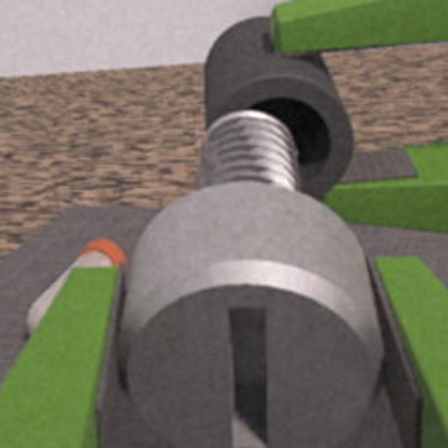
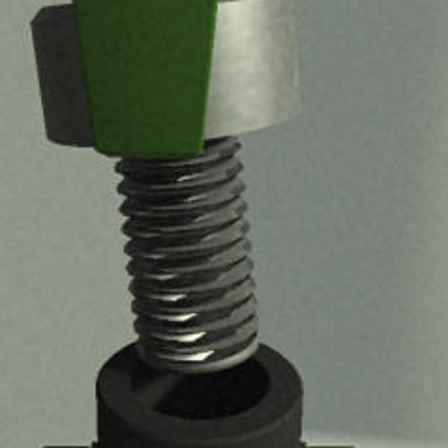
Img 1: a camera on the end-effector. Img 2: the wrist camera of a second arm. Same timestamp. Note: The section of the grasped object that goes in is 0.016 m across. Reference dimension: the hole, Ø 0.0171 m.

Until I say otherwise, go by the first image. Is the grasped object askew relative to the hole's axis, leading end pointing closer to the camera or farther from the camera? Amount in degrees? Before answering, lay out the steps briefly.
If it were straight, the grasped object would be seen about 27° from end-on
It's seen about 34° from end-on
Its rear end leans 34 - 27 = 7° farther from the camera, so its leading end points closer to the camera
So: closer, 7°
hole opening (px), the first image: (279, 144)
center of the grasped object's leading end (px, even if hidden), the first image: (248, 149)
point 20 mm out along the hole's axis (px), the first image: (294, 210)
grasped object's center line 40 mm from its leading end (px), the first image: (248, 347)
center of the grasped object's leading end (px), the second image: (199, 347)
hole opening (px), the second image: (199, 377)
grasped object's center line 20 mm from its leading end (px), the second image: (181, 194)
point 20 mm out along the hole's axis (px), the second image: (200, 221)
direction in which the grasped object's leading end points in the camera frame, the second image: [0.11, 0.98, 0.17]
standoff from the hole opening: 1.1 mm
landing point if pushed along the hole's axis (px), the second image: (199, 355)
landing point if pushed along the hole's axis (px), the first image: (247, 146)
